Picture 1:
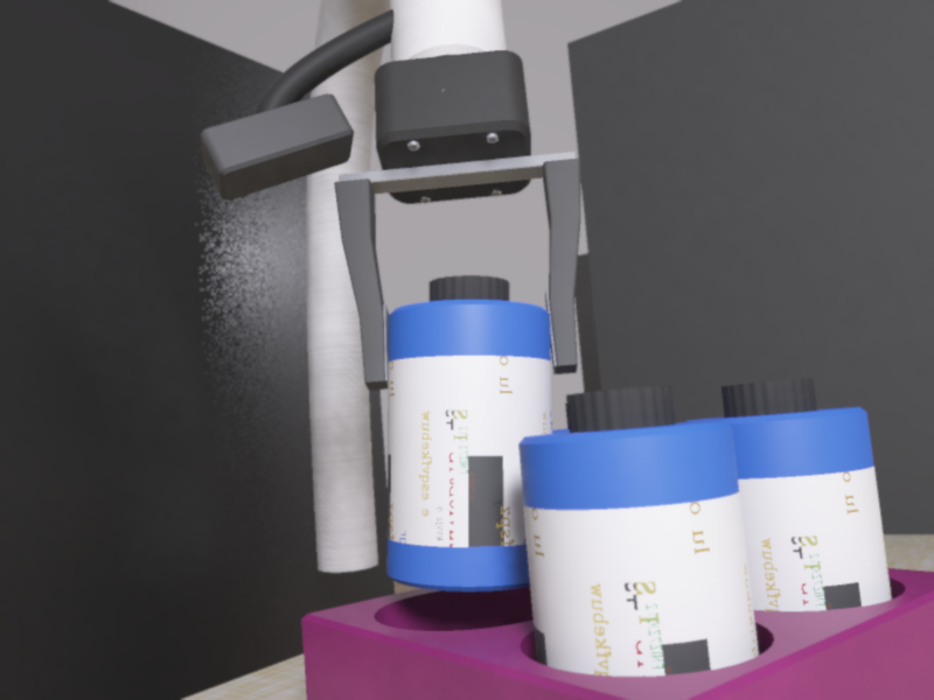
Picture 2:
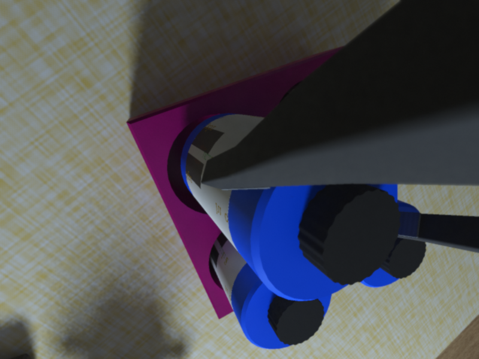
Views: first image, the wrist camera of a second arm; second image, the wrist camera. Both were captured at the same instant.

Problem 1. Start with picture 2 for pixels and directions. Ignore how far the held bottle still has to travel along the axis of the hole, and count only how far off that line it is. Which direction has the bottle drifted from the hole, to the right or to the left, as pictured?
It has drifted to the right.
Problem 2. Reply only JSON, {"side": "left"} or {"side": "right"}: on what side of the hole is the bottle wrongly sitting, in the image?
{"side": "right"}
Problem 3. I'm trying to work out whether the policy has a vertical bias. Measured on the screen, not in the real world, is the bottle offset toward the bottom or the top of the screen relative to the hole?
Top
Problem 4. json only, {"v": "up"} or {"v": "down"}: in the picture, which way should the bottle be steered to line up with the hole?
{"v": "down"}
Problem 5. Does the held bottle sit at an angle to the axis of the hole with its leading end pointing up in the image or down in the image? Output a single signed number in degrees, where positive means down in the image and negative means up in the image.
-1
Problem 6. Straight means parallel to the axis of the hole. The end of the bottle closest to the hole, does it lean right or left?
It leans left.
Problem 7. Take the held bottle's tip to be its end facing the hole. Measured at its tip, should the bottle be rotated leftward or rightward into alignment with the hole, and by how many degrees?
Rightward, 4°
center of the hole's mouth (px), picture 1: [472, 605]
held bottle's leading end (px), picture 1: [470, 576]
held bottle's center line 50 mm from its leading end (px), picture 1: [470, 448]
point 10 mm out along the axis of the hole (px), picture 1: [470, 579]
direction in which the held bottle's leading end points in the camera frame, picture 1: [0.01, 0.99, -0.10]
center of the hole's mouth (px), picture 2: [220, 166]
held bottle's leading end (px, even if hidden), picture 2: [227, 161]
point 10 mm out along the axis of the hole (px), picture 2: [223, 169]
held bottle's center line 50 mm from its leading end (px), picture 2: [261, 180]
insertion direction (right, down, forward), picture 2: [-0.34, -0.25, 0.91]
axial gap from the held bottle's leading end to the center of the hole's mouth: 10.1 mm
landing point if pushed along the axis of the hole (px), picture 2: [223, 158]
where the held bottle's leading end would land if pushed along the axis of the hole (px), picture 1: [472, 602]
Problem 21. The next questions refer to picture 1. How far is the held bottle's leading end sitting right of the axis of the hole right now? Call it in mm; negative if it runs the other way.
0.4
